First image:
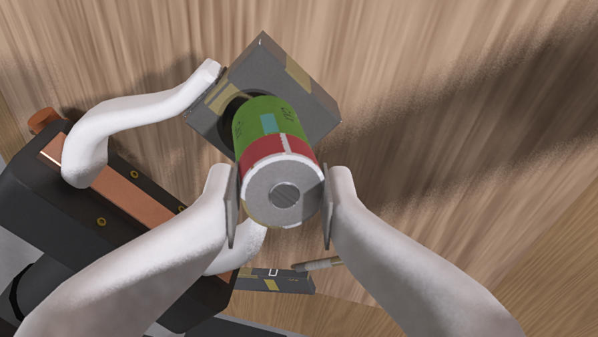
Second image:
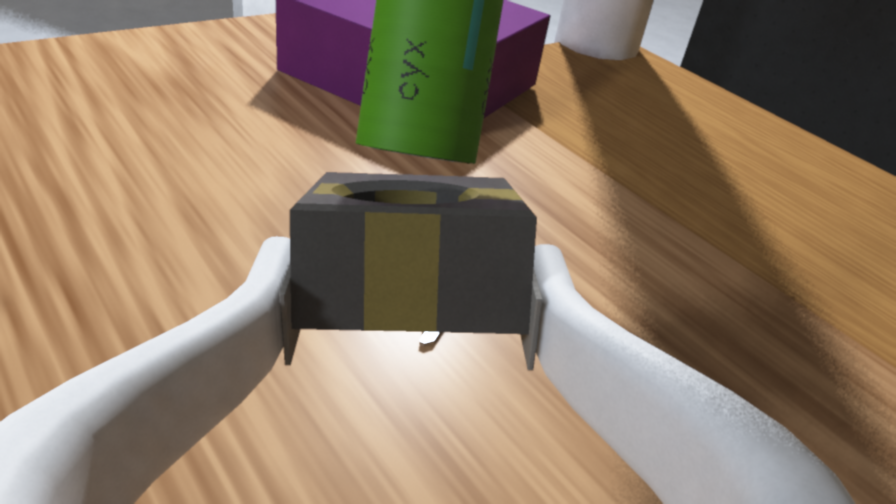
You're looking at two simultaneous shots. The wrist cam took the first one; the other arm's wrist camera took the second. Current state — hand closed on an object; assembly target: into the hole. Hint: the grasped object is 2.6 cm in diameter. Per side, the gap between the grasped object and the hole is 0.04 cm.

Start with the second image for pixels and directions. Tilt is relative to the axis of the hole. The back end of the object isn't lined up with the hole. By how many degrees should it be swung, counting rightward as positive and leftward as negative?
-8°

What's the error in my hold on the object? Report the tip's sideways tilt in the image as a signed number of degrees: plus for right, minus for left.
-8°

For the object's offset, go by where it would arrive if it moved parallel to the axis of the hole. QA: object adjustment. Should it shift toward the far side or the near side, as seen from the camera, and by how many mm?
Near side, 4.9 mm

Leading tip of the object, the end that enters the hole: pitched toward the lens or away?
Toward the lens

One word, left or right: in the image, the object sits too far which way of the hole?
right

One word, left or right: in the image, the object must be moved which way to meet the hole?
left

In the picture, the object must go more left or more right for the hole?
More left
